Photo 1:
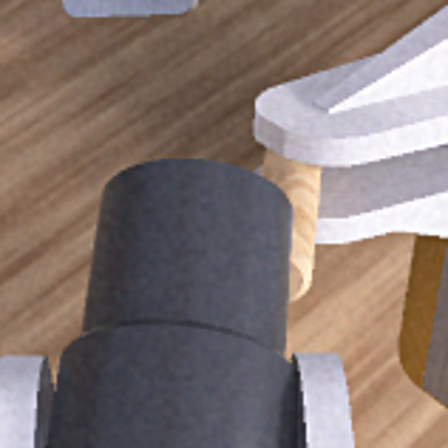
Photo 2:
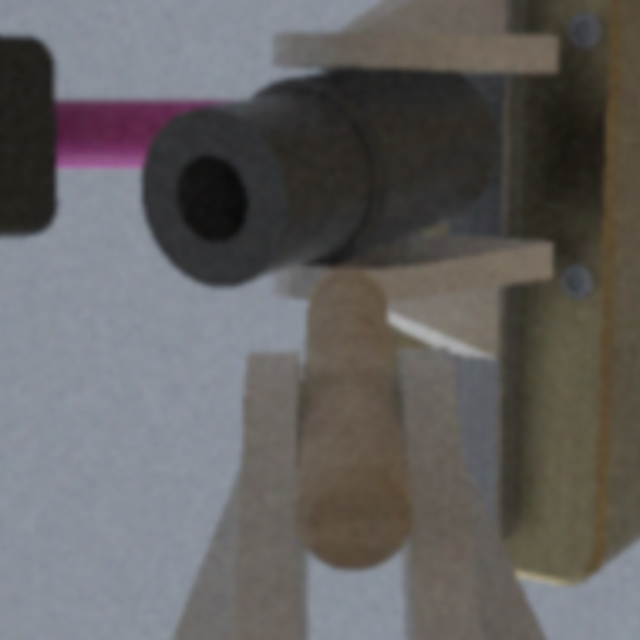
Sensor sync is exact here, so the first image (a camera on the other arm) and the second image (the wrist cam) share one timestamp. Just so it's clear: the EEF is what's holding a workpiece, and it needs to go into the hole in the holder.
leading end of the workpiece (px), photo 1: (276,279)
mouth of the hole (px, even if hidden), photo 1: (196,210)
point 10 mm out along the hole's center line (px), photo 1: (205,126)
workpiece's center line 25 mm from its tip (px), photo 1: (290,179)
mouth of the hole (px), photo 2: (211,199)
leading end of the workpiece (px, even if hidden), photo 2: (347,302)
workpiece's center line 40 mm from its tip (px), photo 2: (352,475)
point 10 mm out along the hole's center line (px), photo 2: (150,216)
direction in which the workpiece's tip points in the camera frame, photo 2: [0.01, -0.26, 0.96]
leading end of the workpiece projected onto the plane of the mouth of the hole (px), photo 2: (356,298)
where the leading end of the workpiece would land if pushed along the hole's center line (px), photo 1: (275,293)

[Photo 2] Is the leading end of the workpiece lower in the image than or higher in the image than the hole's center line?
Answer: lower

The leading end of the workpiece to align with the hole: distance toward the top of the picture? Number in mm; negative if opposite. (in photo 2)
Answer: 14

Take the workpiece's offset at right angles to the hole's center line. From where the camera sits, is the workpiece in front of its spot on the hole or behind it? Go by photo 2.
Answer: in front

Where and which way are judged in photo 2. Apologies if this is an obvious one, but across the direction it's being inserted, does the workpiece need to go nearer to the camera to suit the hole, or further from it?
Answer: further

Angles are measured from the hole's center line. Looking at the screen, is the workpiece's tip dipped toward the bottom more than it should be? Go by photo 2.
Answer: No

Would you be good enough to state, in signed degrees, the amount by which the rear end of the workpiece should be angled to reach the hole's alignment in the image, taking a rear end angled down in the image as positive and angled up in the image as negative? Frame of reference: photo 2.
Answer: -14°

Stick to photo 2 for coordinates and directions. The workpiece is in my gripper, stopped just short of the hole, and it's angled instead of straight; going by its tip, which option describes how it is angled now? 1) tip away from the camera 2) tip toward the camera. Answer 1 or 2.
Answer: 1

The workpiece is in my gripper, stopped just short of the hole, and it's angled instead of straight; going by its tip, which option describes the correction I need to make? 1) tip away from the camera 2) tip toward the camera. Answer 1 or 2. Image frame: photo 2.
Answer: 2

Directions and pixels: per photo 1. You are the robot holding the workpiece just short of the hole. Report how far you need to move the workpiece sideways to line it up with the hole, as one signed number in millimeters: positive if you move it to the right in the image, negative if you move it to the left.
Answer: -9 mm

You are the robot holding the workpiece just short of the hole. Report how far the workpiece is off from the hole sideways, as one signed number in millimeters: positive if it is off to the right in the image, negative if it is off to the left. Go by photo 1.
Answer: +9 mm
